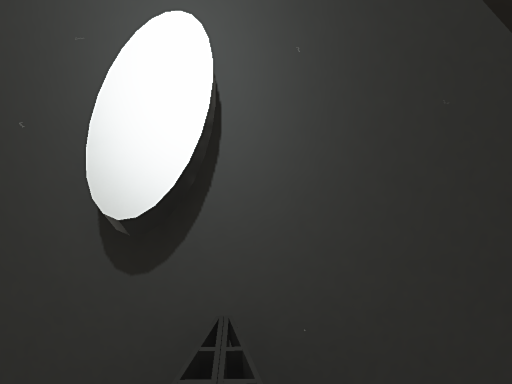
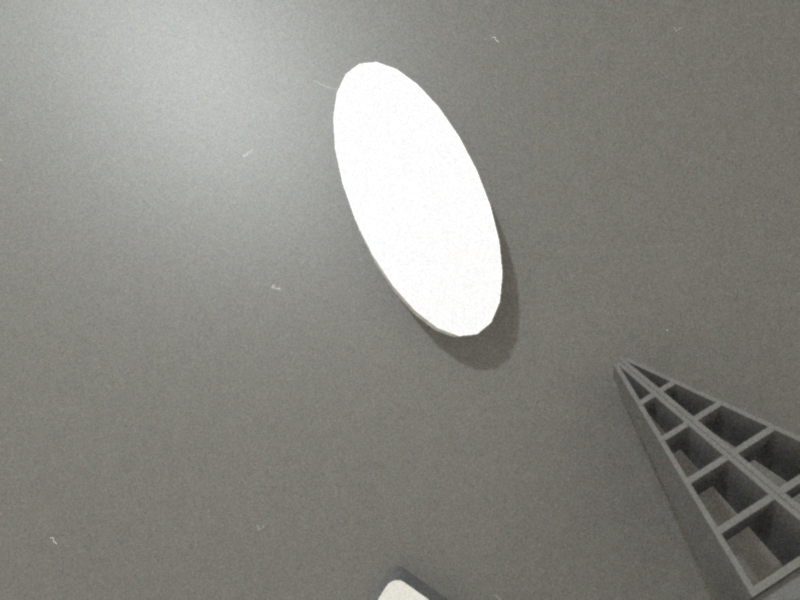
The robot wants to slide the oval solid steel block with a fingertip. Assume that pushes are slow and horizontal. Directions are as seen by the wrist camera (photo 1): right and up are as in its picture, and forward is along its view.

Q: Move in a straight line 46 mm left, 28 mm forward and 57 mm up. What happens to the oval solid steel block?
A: It slides, and turns clockwise by about 15° (seen from above).
